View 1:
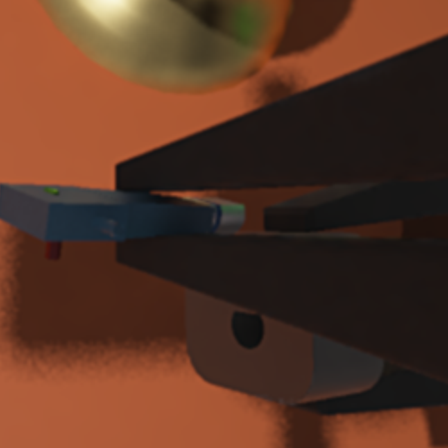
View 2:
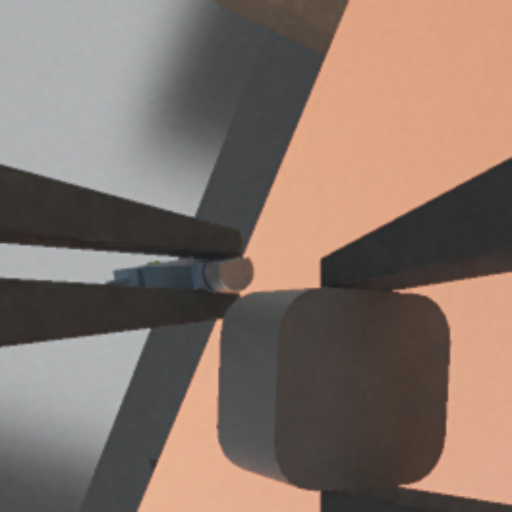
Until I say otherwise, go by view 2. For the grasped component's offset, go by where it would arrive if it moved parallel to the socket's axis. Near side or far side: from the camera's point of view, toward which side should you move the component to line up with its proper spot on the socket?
Far side
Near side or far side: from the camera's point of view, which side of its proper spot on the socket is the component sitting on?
Near side
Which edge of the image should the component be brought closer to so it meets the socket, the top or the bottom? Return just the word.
bottom
